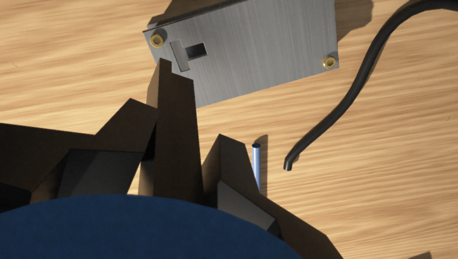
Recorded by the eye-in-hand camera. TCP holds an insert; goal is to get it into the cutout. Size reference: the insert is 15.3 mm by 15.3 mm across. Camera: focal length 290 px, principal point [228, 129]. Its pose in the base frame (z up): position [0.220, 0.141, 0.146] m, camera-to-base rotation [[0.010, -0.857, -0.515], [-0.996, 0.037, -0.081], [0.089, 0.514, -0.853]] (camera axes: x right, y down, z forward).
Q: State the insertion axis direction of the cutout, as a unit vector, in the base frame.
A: [0.00, 0.00, -1.00]
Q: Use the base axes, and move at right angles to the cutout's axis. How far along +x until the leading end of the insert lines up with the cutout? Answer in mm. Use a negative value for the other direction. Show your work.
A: Move right ≈ 6.1 mm, along [-0.21, -0.98, 0.00]
Move farther from the camera ≈ -1.5 mm, along [-0.98, 0.21, 0.00]
x: 6.1 × -0.21 + -1.5 × -0.98 = 0.2 mm
=> 0.2
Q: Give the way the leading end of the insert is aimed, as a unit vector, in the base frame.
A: [0.24, 0.06, -0.97]
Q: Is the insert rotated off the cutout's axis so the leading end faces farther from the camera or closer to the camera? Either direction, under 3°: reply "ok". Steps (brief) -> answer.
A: If it were straight, the insert would be seen about 22° from end-on
It's seen about 35° from end-on
Its tail end leans 35 - 22 = 13° farther from the camera, so its leading end points closer to the camera
=> Closer
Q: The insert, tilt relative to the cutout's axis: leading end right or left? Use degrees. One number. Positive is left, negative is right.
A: 6
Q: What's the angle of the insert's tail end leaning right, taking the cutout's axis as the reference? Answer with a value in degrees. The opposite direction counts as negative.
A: 6
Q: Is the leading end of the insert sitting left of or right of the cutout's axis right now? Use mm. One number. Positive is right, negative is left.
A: -6.1
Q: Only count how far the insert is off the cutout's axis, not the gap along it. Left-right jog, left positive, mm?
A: -6.1 mm
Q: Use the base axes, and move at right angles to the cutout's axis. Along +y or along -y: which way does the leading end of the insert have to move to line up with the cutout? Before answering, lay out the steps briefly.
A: Move right ≈ 6.1 mm, along [-0.21, -0.98, 0.00]
Move farther from the camera ≈ -1.5 mm, along [-0.98, 0.21, 0.00]
y: 6.1 × -0.98 + -1.5 × 0.21 = -6.3 mm
=> -y
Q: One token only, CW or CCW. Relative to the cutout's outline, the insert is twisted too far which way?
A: CW
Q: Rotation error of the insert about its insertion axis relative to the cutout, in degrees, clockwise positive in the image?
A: +41
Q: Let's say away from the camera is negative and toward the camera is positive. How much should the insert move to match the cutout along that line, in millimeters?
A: +1.5 mm
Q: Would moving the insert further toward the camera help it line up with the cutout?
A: Yes
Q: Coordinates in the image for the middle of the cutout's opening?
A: [190, 53]
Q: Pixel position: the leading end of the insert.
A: [172, 79]
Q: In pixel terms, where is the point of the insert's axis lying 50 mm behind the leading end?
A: [173, 183]
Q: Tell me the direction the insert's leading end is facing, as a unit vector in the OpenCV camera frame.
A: [-0.14, -0.70, 0.70]
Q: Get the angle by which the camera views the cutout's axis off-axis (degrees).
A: 16°
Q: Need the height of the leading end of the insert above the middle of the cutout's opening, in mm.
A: 34.7 mm
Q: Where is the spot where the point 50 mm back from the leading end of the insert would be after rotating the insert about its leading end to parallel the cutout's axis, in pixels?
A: [157, 152]
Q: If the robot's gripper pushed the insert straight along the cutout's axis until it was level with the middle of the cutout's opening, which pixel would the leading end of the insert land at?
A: [177, 53]
